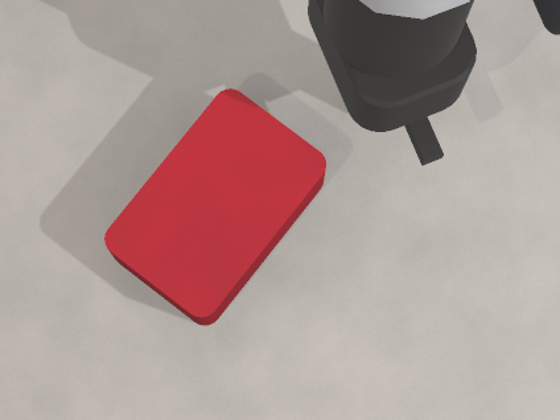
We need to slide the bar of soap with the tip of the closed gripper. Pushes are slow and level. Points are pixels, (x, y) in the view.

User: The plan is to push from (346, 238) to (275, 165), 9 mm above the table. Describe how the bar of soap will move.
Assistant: It slides, and turns counterclockwise by about 30° (seen from above).
